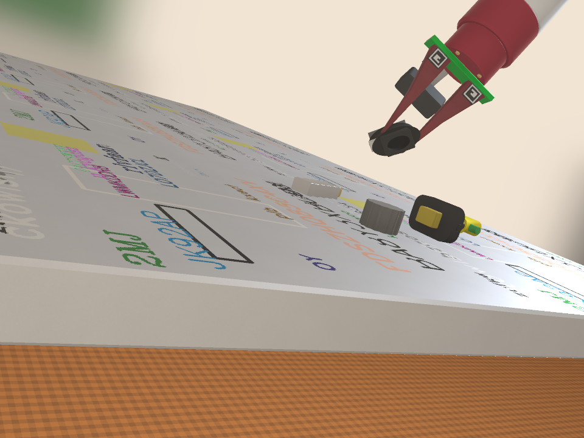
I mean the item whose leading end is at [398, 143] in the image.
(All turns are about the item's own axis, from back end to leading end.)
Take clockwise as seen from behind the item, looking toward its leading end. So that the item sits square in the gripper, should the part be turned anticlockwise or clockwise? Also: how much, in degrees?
26 deg clockwise

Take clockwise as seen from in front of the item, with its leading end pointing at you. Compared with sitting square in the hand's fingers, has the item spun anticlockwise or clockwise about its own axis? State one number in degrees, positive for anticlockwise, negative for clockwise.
-26

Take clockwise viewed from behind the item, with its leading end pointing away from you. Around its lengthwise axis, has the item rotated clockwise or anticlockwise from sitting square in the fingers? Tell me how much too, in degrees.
26 deg anticlockwise
